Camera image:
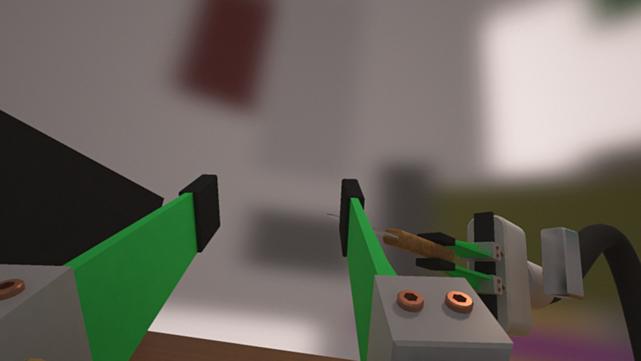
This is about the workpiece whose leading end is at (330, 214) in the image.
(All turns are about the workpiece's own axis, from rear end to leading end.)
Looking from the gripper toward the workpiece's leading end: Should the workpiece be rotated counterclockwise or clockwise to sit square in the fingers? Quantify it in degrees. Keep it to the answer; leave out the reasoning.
clockwise, 11.3 degrees
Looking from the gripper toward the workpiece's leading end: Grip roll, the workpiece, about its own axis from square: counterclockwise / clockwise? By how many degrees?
counterclockwise, 11.3 degrees
